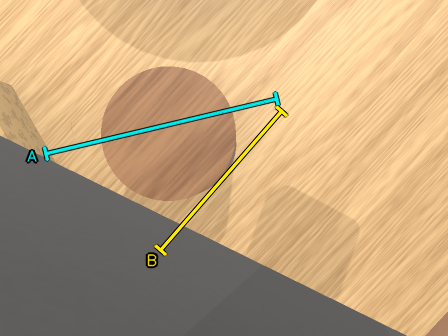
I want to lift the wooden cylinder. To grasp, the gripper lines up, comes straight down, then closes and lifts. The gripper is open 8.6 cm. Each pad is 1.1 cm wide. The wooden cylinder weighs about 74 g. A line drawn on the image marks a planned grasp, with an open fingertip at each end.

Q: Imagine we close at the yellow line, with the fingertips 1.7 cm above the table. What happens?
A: It slips out as the fingers close.
